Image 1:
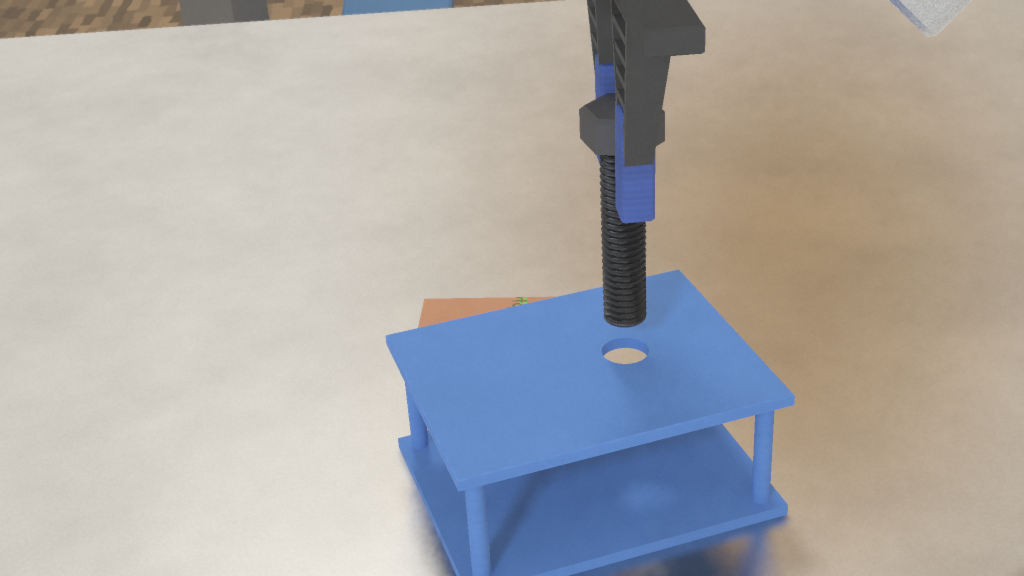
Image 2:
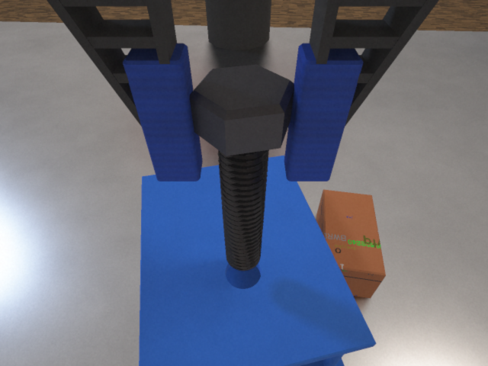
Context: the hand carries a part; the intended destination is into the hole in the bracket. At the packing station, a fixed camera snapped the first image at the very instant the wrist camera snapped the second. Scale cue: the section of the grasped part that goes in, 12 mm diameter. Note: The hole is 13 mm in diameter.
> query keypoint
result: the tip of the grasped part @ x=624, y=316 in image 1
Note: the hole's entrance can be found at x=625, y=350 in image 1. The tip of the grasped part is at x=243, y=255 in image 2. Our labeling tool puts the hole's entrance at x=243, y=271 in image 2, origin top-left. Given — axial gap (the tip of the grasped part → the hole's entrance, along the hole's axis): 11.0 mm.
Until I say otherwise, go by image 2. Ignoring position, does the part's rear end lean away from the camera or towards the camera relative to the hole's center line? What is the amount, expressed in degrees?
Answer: 0.0°
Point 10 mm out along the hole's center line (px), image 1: x=624, y=319
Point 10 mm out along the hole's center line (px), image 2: x=243, y=257
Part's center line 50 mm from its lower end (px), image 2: x=243, y=135
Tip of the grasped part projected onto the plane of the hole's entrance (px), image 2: x=243, y=272
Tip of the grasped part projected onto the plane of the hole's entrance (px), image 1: x=625, y=350
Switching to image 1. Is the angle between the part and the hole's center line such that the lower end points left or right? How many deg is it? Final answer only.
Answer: 0.0°
